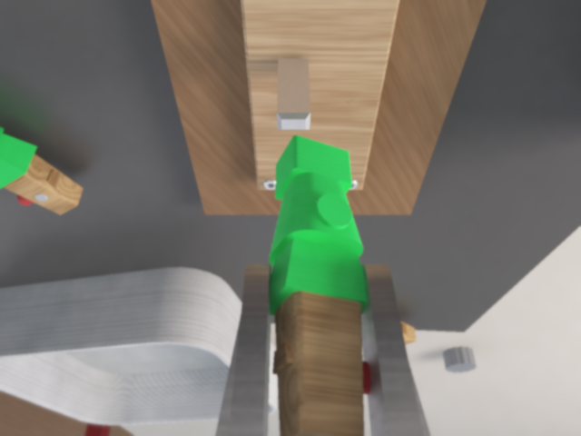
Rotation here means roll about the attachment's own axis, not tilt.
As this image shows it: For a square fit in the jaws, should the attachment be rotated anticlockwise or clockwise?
Anticlockwise
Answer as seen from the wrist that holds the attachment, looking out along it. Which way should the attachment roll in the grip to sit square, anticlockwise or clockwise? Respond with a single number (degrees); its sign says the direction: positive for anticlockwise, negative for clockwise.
23
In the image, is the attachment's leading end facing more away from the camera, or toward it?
Away
